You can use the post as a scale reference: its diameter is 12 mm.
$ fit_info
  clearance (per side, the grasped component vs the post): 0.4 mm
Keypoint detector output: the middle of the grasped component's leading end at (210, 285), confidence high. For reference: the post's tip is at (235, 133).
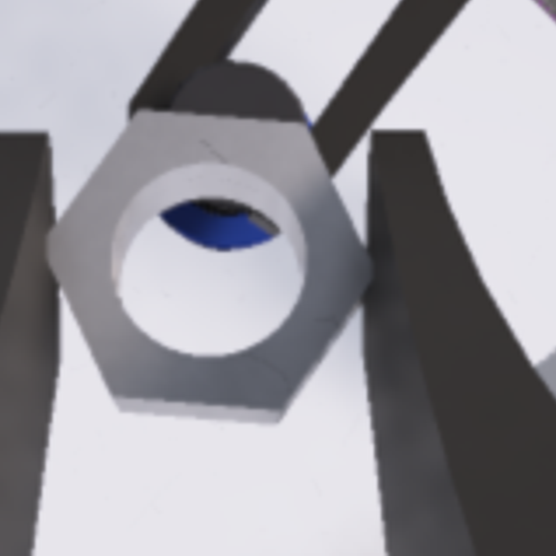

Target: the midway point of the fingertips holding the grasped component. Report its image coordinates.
(211, 238)

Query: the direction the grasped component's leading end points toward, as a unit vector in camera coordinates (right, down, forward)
[0.00, 0.16, 0.99]

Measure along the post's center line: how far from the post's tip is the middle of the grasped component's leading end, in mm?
Unclear from nearly end-on: about 6 to 22 mm. A look from the side would settle it.

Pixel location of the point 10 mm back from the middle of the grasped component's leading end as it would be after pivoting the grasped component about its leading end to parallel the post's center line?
(210, 288)

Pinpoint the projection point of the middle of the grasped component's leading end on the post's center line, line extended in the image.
(237, 120)

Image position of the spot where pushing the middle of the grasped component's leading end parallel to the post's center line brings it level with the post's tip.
(210, 281)

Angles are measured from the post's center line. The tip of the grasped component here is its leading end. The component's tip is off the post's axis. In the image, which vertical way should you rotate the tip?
Up

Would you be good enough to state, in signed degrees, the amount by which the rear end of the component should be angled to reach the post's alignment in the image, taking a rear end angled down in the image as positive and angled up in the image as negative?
+11.1°

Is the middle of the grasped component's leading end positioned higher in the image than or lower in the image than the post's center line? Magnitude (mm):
11.7 mm lower

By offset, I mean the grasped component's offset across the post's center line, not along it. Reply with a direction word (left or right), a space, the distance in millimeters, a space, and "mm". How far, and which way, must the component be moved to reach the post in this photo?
right 1.9 mm

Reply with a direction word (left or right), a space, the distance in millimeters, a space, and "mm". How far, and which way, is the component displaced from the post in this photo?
left 1.9 mm

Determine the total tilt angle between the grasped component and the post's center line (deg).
11.1
